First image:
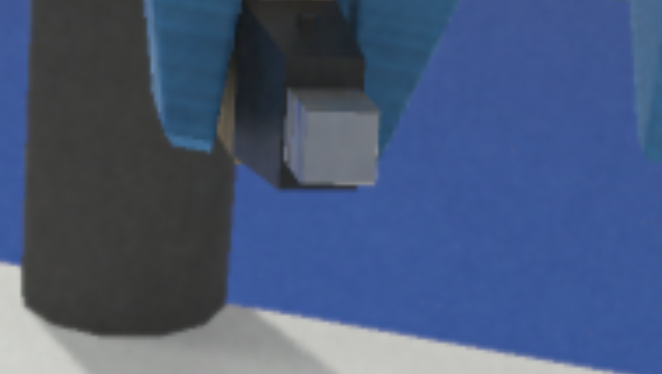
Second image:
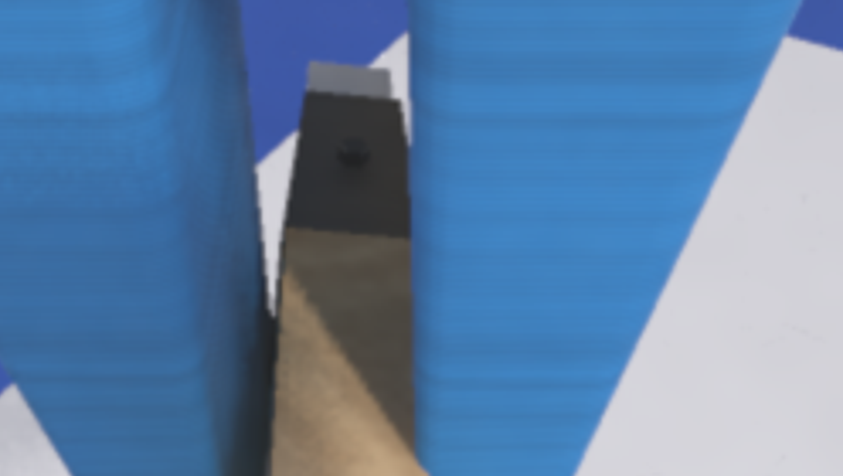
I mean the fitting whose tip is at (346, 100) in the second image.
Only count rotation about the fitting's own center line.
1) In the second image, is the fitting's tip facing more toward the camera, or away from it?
Away

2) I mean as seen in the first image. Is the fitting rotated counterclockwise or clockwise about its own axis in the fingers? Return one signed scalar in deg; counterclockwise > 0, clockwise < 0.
+8

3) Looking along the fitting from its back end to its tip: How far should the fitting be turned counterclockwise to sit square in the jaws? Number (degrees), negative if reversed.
+8

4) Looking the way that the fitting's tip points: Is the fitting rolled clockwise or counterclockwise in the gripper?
Clockwise
